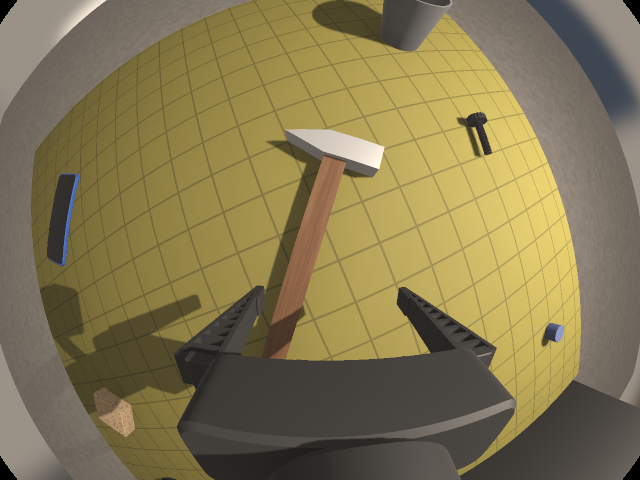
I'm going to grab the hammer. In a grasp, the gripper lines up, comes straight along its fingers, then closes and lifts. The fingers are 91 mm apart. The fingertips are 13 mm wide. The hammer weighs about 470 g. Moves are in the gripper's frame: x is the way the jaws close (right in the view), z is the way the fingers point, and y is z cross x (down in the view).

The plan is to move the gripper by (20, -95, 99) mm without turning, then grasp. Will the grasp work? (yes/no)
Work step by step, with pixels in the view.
Open fingertips: (304, 164) and (391, 169)
Their height above the table: 10 mm
Way in: clear.
The fingers overlap it by 17 mm from their tips.
Width at the pads: 61 mm
Once gripped, the pads press on it about 15° from head-on.
Weight: about 470 g
Center of mass: (336, 165)
The pads can hold that.
Answer: yes
